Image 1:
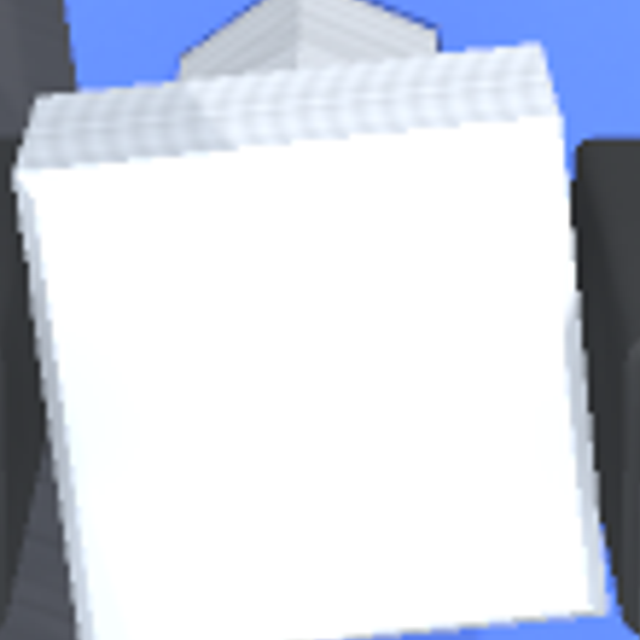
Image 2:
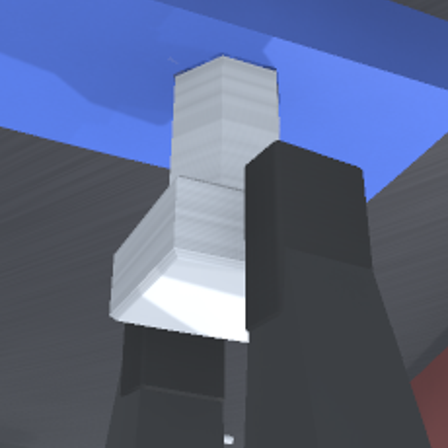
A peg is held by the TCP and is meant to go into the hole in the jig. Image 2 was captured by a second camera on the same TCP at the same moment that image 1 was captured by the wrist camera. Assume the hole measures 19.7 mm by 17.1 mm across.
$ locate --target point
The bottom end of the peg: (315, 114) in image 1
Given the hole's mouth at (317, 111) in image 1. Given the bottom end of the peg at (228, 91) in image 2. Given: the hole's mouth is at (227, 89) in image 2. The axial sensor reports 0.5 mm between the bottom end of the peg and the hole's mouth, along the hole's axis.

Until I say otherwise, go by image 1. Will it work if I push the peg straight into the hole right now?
Yes. It's lined up and straight, so guide it straight in.
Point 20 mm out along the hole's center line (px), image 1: (318, 242)
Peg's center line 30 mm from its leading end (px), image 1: (316, 327)
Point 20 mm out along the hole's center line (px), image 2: (227, 192)
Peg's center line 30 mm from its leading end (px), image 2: (227, 254)
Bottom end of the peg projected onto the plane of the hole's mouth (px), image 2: (228, 89)
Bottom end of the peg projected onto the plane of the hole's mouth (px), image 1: (315, 111)
